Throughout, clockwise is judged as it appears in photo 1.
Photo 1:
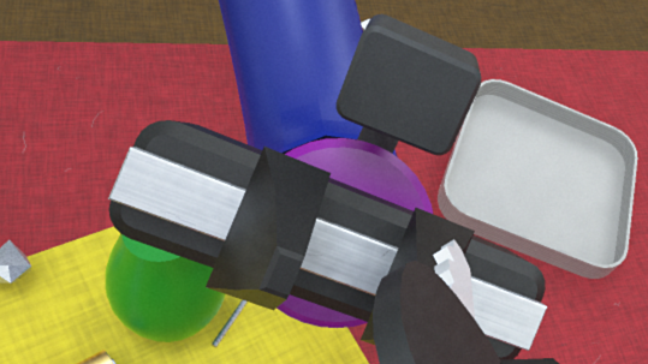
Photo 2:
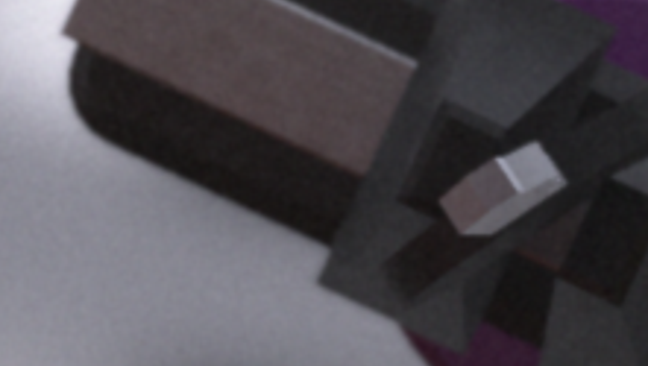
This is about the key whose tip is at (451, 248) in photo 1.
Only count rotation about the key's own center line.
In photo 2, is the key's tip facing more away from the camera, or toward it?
Toward
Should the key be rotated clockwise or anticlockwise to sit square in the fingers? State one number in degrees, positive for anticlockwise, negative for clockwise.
-31
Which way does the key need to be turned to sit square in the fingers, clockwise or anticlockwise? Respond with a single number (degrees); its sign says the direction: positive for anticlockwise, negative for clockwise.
-31
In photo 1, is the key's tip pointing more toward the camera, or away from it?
Away
